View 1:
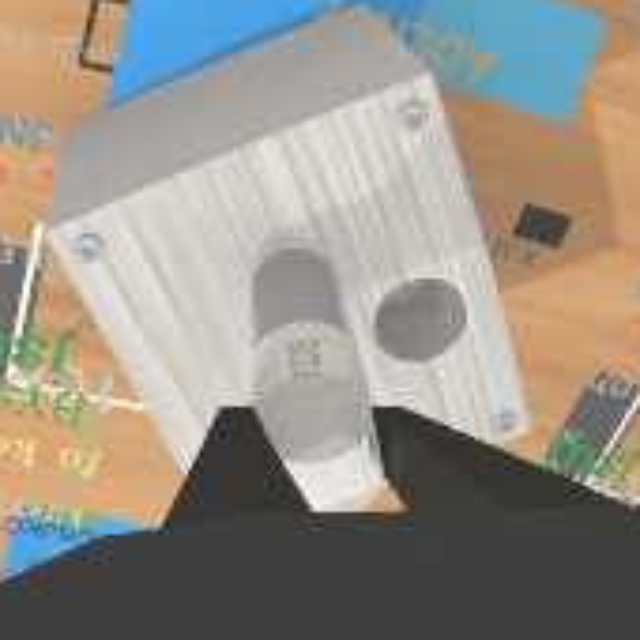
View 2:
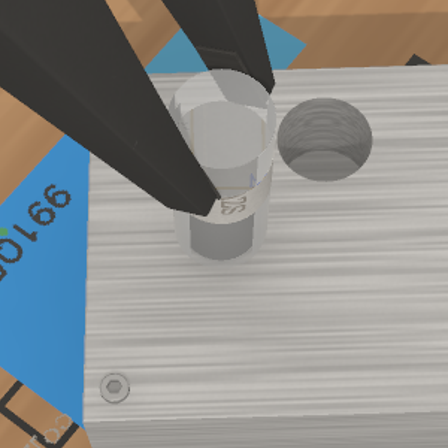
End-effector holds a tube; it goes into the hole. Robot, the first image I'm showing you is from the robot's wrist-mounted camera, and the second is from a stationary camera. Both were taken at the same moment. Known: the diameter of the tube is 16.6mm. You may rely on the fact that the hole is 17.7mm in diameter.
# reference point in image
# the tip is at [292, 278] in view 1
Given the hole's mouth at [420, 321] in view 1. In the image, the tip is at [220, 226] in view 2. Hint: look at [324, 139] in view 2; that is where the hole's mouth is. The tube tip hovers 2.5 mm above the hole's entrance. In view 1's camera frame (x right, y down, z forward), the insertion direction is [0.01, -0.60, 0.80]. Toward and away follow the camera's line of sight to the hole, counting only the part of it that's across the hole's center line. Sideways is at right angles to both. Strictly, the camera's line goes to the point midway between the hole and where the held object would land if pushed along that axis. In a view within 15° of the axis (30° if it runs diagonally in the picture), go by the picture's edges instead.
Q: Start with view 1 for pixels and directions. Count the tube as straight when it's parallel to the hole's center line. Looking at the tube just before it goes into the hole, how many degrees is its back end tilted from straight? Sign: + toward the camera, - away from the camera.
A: -2.4°

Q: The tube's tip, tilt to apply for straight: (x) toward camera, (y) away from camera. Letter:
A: y

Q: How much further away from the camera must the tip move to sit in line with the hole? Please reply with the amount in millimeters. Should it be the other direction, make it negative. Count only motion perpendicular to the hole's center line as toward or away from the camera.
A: 19.6

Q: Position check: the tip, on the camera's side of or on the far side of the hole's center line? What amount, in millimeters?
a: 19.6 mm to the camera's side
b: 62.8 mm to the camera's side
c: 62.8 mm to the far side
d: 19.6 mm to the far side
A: a

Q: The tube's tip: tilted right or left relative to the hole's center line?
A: Right

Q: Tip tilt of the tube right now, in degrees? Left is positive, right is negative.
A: -4.9°

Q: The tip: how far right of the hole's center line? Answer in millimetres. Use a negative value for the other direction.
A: -18.0

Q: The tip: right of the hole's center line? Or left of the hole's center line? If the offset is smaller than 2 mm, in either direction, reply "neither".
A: Left

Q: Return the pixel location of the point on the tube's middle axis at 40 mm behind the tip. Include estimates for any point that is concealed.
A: [315, 441]

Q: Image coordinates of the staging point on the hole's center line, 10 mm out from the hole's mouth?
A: [435, 352]

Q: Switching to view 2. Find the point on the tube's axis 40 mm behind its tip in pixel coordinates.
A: [221, 137]

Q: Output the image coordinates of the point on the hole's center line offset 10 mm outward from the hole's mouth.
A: [325, 112]

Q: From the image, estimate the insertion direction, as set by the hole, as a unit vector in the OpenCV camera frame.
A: [0.02, 0.46, 0.89]

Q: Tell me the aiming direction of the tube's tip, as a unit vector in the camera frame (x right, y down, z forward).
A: [-0.02, 0.38, 0.92]

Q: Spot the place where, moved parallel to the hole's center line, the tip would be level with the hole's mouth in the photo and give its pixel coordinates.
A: [221, 232]

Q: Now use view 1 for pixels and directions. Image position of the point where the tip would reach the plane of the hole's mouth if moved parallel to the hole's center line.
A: [290, 271]

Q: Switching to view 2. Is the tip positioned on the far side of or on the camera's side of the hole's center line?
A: Camera's side

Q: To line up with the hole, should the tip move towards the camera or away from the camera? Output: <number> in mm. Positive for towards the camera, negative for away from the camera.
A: -18.4
